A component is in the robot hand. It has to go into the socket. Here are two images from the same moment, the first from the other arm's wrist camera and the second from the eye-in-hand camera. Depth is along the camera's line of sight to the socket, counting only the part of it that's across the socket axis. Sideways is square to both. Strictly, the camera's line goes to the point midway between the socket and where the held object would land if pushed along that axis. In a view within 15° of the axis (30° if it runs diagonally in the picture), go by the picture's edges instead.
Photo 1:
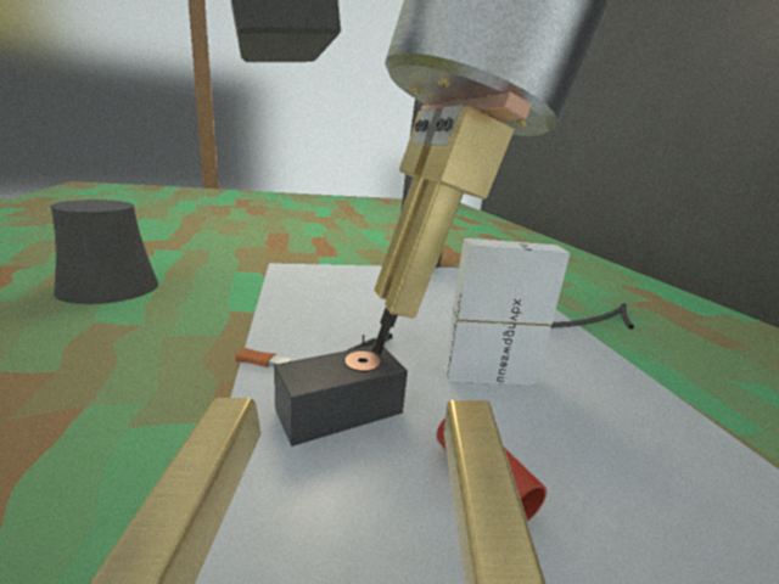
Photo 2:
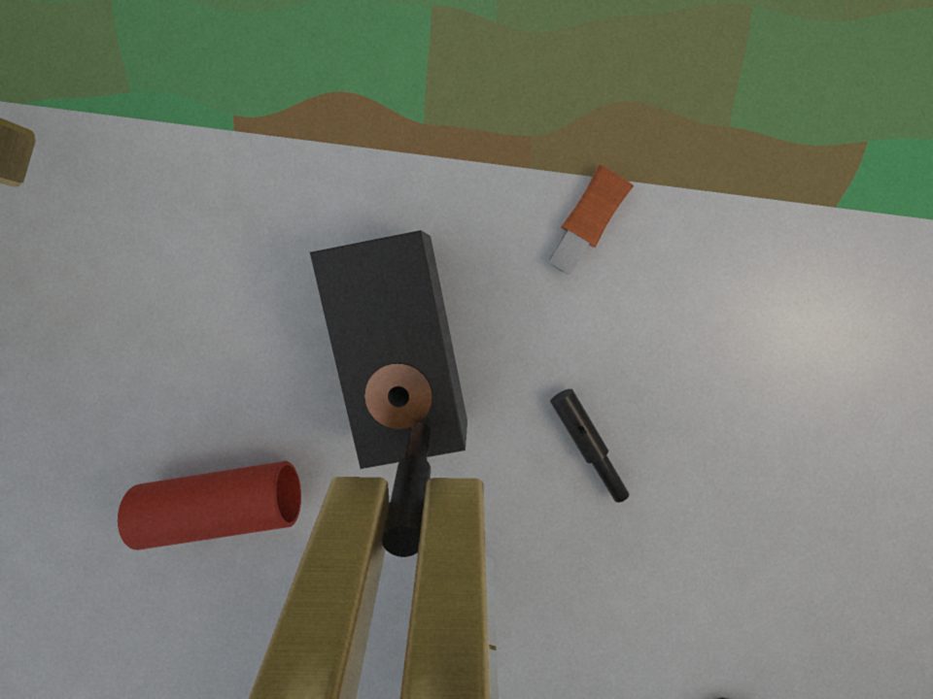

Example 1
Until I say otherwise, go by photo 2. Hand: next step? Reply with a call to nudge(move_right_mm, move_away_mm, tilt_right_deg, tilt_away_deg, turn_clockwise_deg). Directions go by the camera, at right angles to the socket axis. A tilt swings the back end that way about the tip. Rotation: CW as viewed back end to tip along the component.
nudge(-9.4, -5.9, -7, -14, 0)
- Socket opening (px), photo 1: [362, 360]
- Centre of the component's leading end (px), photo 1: [376, 351]
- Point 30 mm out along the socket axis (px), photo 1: [366, 308]
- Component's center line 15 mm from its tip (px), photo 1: [385, 327]
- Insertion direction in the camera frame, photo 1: [-0.09, 0.93, 0.36]
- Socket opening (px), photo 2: [398, 396]
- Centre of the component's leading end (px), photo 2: [420, 430]
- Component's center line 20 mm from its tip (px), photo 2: [412, 477]
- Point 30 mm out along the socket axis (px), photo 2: [376, 431]
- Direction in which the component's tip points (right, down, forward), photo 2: [0.01, -0.41, 0.91]
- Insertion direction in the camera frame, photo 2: [0.02, -0.15, 0.99]
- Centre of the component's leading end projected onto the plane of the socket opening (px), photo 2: [420, 429]
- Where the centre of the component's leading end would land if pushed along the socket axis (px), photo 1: [376, 353]
